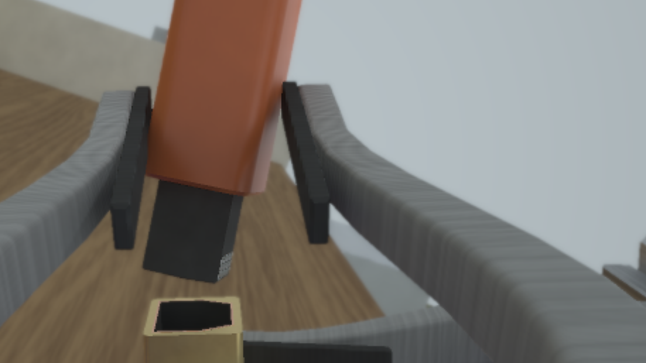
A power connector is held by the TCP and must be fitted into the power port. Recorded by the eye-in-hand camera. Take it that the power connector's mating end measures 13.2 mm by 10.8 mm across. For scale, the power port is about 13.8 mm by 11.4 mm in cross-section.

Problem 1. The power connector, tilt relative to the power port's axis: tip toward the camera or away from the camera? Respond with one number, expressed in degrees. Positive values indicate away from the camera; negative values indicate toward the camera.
-6.2

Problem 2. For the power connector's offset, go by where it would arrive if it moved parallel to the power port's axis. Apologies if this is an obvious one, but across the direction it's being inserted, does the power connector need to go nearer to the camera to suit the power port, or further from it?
further

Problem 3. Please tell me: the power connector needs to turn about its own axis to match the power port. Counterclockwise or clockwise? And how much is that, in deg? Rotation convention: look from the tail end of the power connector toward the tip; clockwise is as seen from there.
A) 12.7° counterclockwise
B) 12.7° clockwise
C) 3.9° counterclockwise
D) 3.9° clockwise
A

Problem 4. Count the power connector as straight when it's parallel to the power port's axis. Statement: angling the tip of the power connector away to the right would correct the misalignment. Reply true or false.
true

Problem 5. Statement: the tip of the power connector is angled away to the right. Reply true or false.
false
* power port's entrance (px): x=194, y=314
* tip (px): x=188, y=272
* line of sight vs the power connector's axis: 80.4°
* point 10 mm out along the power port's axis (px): x=191, y=252
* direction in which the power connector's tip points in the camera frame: [-0.19, 0.98, 0.01]
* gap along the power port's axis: 7.5 mm
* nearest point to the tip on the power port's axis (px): x=192, y=267
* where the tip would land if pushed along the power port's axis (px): x=189, y=320
